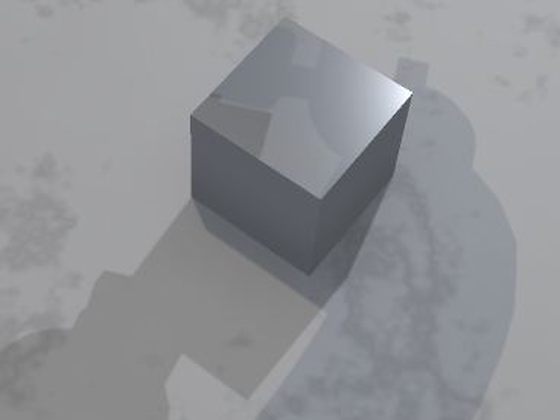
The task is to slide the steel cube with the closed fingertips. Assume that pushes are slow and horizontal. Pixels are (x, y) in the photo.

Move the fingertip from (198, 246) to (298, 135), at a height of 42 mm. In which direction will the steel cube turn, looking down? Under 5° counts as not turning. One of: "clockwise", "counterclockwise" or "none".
none
